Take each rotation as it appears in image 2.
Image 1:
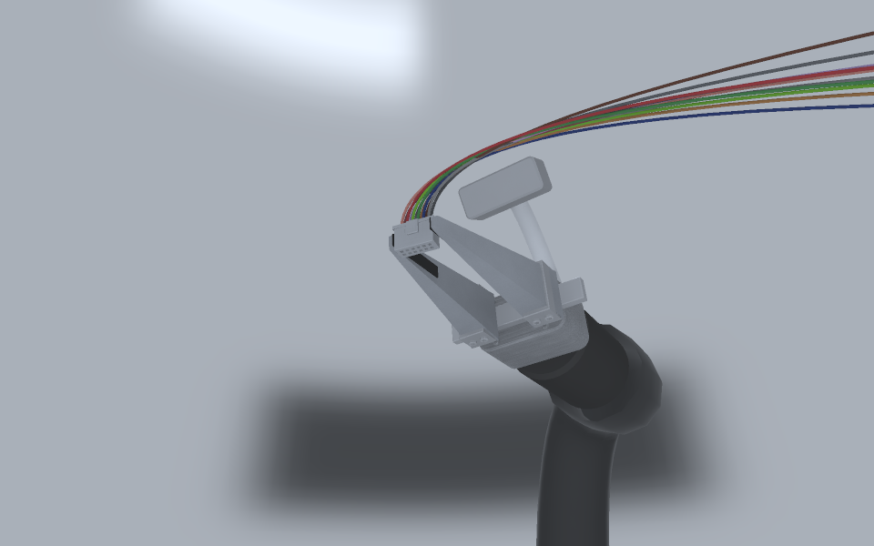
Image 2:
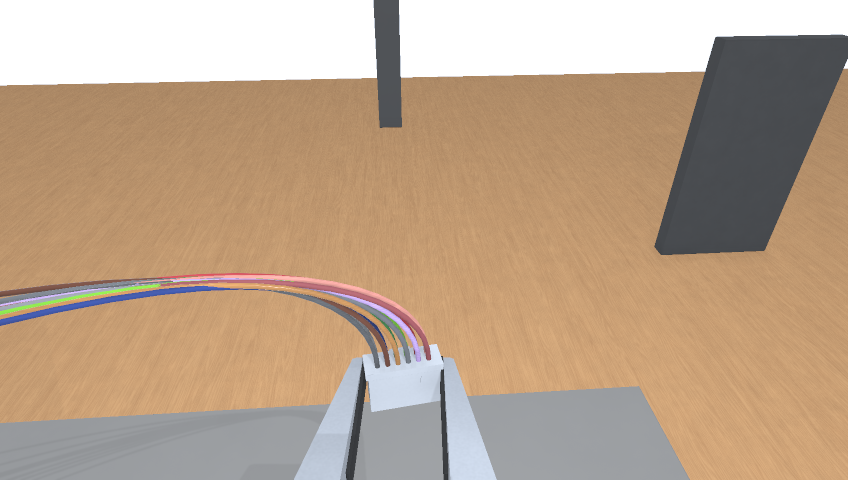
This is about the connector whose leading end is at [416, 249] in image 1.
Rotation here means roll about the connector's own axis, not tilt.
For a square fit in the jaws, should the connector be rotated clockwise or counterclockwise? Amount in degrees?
Clockwise, 12 degrees

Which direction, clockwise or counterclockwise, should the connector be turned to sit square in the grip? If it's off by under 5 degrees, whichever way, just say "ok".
Clockwise
